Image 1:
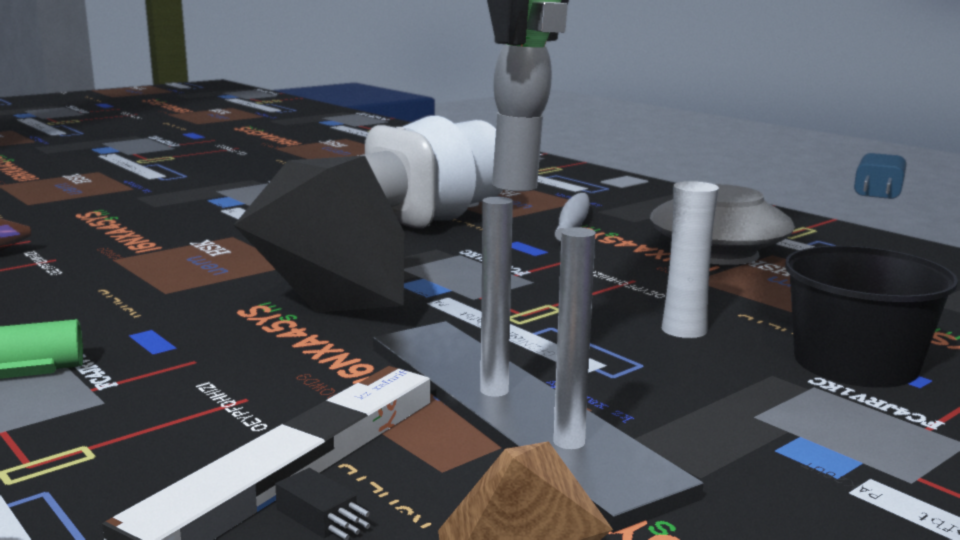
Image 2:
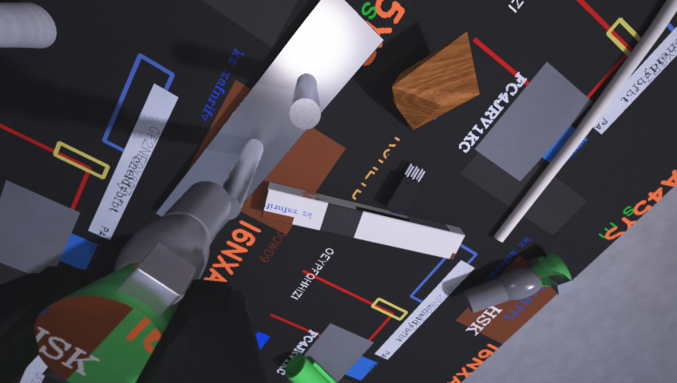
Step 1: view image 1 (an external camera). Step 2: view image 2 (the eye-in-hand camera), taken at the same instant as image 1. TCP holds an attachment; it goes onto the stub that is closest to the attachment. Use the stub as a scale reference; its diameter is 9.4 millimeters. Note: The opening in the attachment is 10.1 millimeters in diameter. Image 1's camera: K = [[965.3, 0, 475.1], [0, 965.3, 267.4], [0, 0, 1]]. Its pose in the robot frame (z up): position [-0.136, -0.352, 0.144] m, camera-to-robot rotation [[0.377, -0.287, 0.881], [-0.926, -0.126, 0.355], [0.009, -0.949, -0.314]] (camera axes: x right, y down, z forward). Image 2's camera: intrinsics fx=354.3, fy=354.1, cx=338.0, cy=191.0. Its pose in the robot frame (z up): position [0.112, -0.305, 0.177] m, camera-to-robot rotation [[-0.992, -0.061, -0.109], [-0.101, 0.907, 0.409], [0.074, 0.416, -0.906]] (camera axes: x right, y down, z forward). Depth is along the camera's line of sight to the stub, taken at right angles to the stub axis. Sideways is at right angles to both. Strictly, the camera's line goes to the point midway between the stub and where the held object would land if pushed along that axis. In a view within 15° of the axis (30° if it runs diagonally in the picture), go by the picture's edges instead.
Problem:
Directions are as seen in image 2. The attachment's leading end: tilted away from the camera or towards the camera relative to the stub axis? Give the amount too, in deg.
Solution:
1° away

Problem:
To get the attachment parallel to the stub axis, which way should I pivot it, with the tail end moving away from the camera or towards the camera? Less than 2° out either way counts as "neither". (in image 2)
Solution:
neither
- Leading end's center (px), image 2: [208, 201]
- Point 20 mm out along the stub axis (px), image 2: [210, 240]
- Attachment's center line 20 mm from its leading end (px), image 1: [519, 122]
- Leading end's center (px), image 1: [514, 186]
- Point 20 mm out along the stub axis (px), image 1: [498, 136]
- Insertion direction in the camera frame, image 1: [-0.01, 0.95, 0.31]
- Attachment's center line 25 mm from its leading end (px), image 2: [178, 241]
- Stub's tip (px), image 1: [497, 200]
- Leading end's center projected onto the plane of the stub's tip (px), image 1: [514, 198]
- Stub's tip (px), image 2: [226, 207]
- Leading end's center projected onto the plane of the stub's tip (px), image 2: [211, 196]
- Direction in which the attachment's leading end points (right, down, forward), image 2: [-0.04, -0.37, 0.93]

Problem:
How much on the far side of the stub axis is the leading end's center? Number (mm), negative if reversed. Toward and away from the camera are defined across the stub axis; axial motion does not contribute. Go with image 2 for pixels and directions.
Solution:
-1.5

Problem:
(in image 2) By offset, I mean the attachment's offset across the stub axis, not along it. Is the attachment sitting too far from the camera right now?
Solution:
No

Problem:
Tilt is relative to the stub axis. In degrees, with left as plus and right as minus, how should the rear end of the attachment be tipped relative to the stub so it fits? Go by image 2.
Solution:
-3°

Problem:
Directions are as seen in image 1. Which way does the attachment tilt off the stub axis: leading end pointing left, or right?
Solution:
Left

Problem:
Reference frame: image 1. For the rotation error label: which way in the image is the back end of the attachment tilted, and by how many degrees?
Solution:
Right, 3°

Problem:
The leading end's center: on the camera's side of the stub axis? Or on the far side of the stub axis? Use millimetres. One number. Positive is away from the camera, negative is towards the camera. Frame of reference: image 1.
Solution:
3.0
